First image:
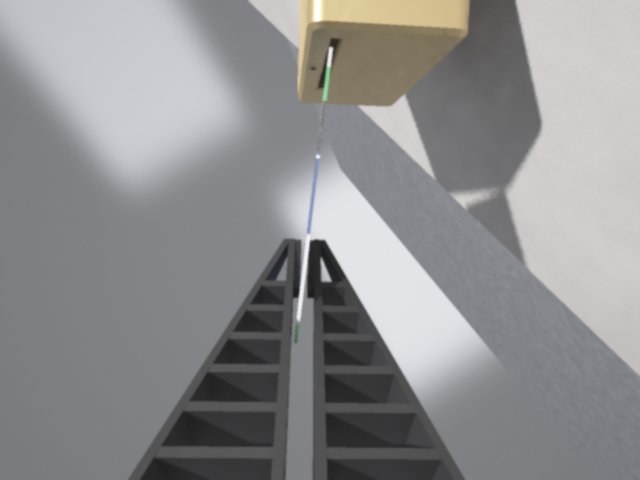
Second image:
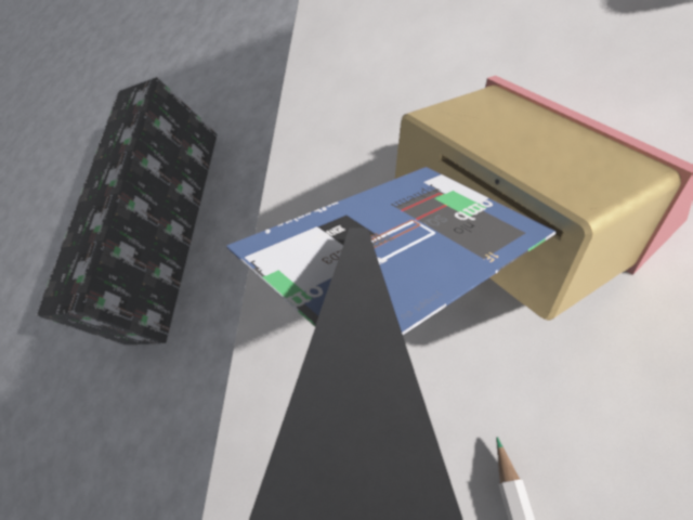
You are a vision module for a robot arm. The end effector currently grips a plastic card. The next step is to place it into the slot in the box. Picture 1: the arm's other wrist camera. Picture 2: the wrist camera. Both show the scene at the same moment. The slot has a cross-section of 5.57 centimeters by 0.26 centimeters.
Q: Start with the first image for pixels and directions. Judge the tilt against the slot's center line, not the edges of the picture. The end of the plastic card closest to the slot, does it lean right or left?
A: It leans right.
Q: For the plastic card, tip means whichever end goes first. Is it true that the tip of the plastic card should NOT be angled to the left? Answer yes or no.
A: no
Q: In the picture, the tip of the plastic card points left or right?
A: right
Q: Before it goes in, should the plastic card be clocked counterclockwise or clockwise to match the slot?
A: clockwise
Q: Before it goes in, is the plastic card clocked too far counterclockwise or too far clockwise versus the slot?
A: counterclockwise
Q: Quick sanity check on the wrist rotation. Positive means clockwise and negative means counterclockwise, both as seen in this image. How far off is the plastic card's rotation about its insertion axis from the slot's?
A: -3°
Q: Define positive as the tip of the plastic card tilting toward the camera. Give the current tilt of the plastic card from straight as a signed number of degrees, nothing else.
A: -7
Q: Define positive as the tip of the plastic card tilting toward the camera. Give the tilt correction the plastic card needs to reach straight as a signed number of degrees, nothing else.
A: 7
